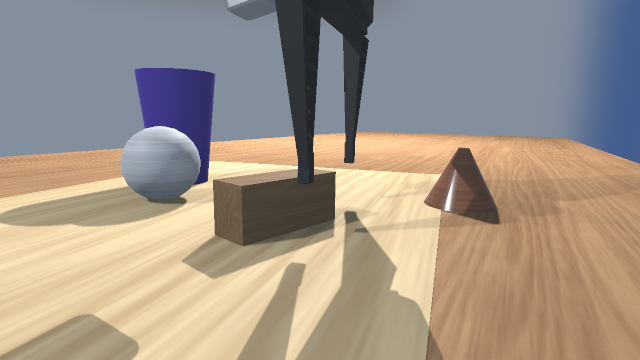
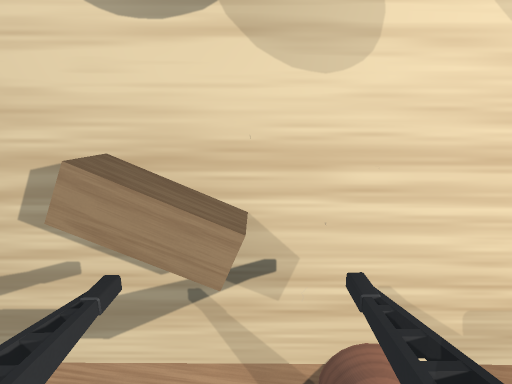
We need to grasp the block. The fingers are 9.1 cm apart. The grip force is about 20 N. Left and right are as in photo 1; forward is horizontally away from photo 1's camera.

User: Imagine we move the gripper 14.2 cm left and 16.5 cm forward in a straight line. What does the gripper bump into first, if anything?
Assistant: The block
